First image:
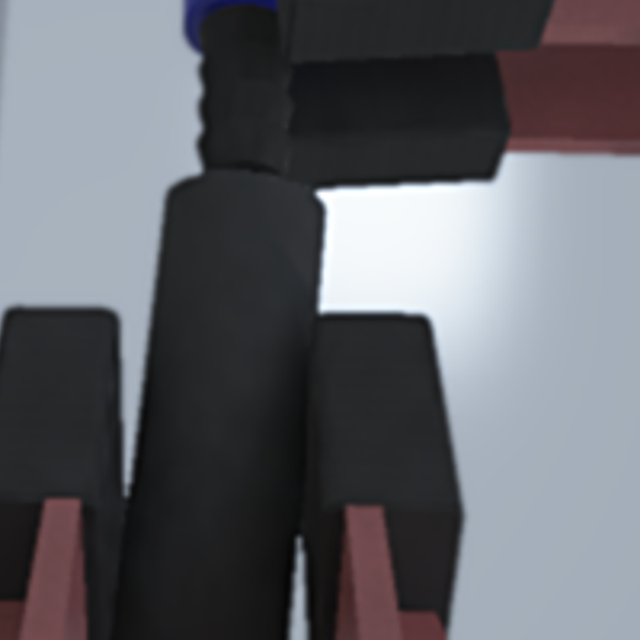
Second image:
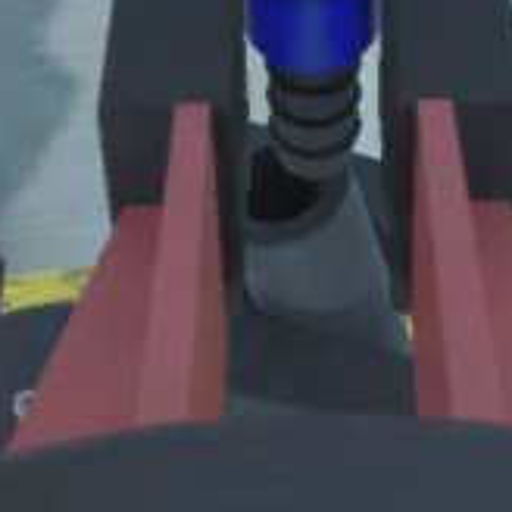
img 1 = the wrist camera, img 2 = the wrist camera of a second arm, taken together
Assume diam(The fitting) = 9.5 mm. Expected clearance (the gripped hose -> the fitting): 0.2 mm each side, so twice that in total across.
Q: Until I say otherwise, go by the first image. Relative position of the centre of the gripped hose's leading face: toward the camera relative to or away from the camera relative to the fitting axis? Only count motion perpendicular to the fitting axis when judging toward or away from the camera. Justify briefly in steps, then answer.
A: The first image: leading end at (246, 202), fitting at (243, 182)
The second image: leading end at (278, 181), fitting at (315, 150)
Let g be the gap along the axis, d the offset away from the first image's camera, and s the offset to the right in the first image
s ≈ 0.3 mm
In the first image it looks 1.9 mm out along the axis: 0.83 g + 0.56 d = 1.9
In the second image it looks -3.9 mm across the axis (right is positive): 1.0 d - 0.05 s = -3.9
Solving: g = 4.9 mm, d = -3.9 mm
Answer: Toward
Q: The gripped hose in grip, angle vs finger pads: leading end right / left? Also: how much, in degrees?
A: Right, 5 deg
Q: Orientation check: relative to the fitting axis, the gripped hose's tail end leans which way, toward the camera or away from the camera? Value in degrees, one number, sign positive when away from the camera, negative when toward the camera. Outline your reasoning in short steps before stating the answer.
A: If it were straight, the gripped hose would be seen about 57° from end-on
It's seen about 68° from end-on
Its tail end leans 68 - 57 = 11° away from the camera, so its leading end points toward the camera
Answer: 11
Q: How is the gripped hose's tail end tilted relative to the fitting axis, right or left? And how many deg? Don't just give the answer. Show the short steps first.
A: Leading end at (246, 202)
30 mm back along its center line: (212, 522)
If it were straight, that would be at (244, 504)
The difference has a component of 32.8 px left
At about 11.77 px/mm, that's 32.8 / 11.77 = 2.8 mm
Its tail end leans asin(2.8 / 30) = 5° that way, so its leading end points right
Answer: Left, 5 deg
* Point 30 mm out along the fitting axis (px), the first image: (241, 469)
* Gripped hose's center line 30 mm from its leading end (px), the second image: (337, 323)
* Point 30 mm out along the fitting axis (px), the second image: (319, 320)
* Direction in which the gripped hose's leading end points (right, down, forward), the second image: [-0.23, -0.68, -0.69]
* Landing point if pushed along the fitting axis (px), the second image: (277, 151)
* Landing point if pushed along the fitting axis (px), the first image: (246, 159)
